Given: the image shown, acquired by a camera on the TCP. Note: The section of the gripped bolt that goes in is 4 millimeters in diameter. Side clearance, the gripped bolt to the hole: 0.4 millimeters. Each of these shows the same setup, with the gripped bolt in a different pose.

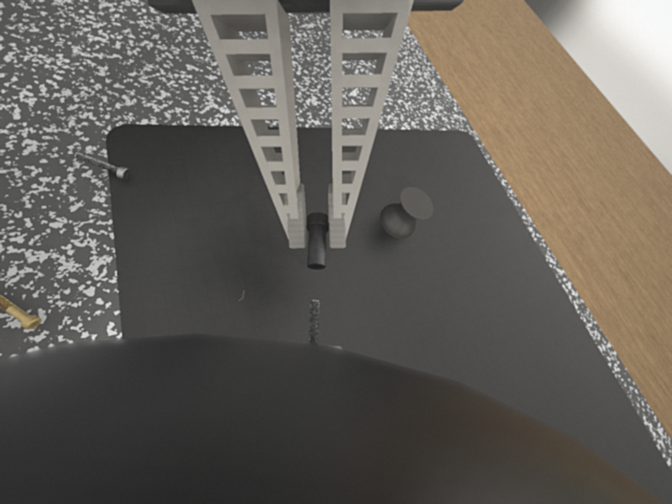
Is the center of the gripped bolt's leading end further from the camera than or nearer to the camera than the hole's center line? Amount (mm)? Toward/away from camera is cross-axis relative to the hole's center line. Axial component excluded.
0.0 mm
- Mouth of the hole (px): (316, 266)
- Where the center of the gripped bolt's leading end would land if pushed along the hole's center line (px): (316, 266)
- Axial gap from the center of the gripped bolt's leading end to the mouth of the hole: 15.0 mm

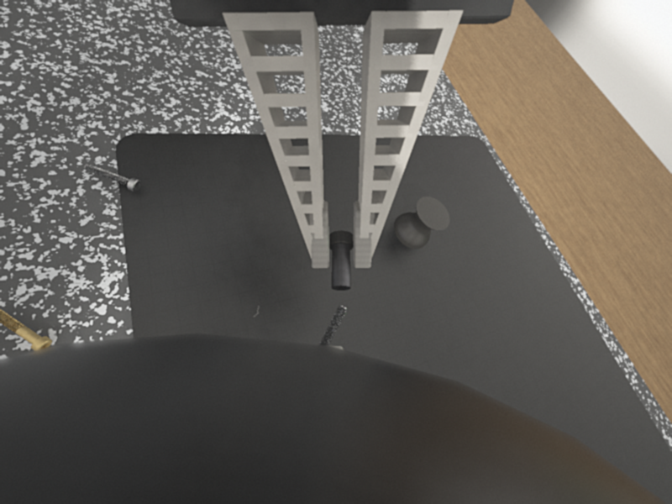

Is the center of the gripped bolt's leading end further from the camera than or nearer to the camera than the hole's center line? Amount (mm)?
Further, 1.6 mm
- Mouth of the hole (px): (341, 288)
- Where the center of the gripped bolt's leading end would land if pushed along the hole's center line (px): (343, 289)
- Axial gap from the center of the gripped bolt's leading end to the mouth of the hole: 7.6 mm
